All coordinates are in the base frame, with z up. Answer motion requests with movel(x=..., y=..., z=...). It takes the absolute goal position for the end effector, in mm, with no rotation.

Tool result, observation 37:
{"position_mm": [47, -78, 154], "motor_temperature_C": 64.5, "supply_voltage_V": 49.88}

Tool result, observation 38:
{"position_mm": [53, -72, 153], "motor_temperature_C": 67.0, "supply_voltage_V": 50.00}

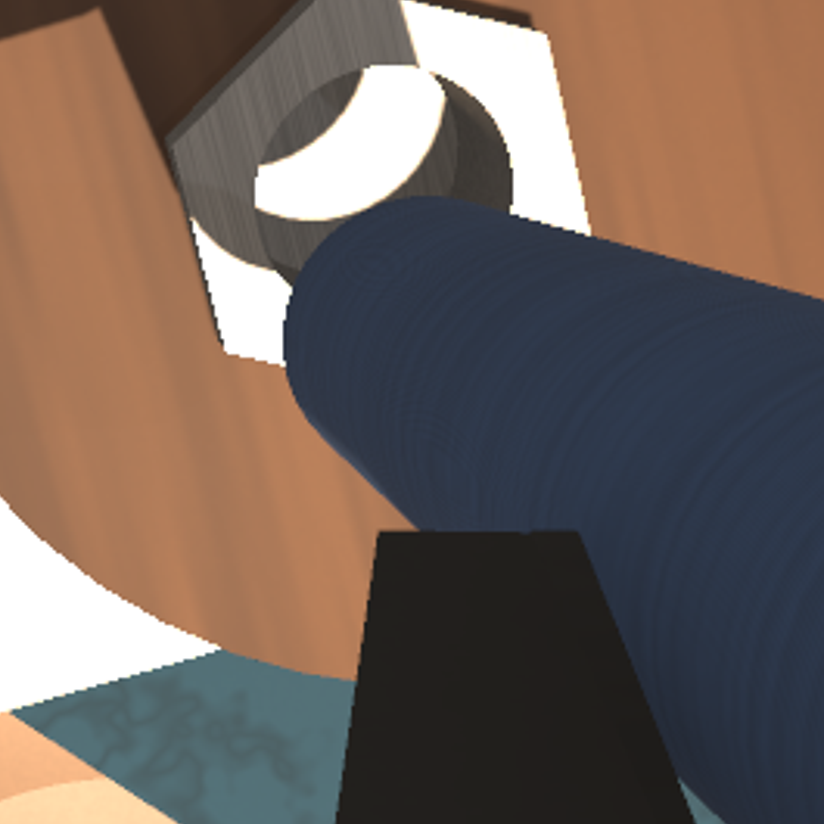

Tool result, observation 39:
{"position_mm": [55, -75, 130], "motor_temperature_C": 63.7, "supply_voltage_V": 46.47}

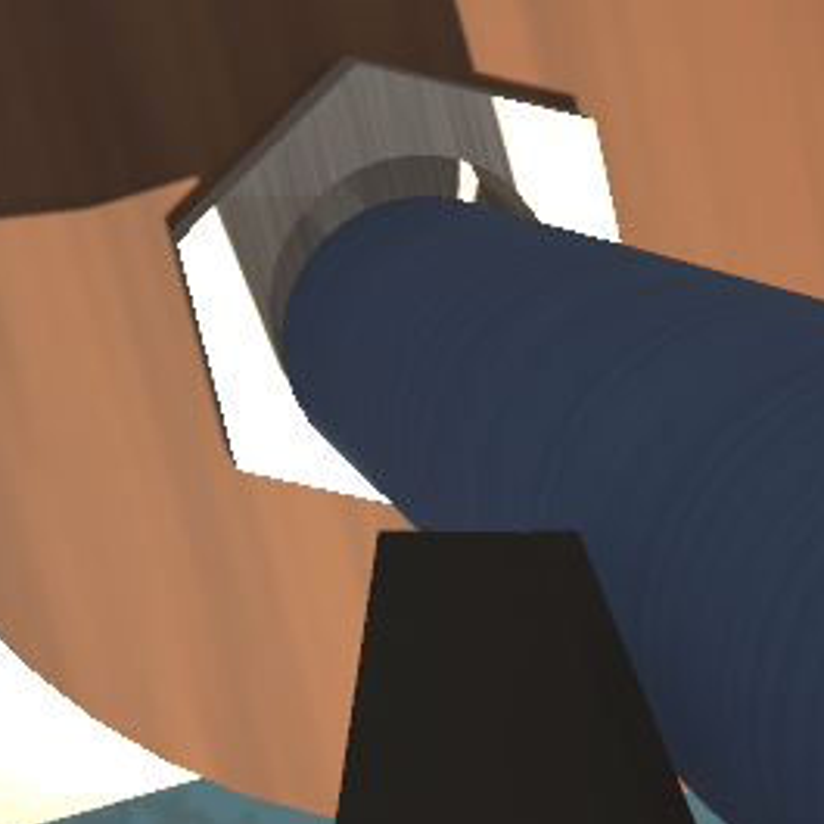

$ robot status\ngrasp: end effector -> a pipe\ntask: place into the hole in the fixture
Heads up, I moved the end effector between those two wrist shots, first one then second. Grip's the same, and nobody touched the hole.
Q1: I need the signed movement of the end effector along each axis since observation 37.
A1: [8, 3, -24]

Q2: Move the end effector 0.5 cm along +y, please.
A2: movel(x=55, y=-70, z=130)
